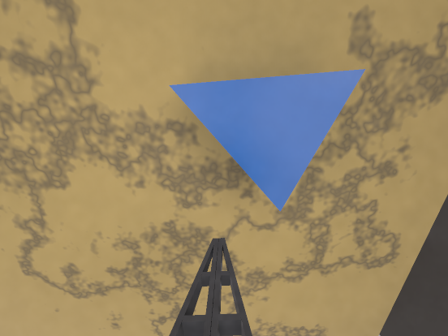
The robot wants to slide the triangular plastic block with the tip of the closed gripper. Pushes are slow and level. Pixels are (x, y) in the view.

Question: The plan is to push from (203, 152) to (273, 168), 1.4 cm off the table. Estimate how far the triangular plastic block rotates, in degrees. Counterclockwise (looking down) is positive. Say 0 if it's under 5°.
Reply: 24
